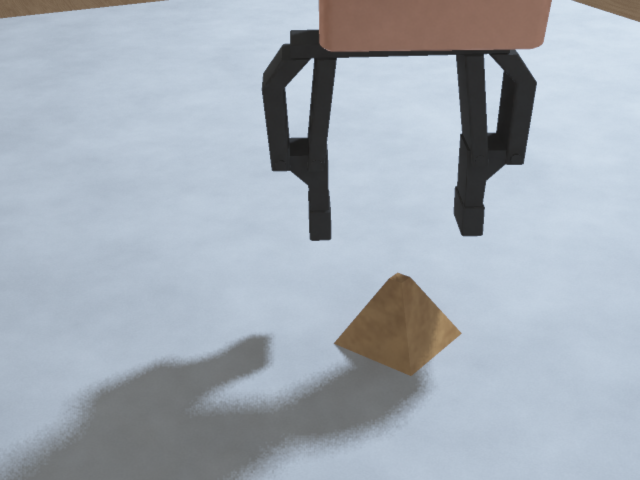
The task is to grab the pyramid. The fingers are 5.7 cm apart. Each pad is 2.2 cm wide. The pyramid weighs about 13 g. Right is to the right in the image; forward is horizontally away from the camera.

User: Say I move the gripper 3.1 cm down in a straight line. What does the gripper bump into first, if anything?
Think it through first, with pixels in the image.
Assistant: Path of the gripper's tip: (393, 226) to (392, 286)
Height above the table: 4.7 cm to 1.6 cm
Nothing is in the way.
Answer: Nothing
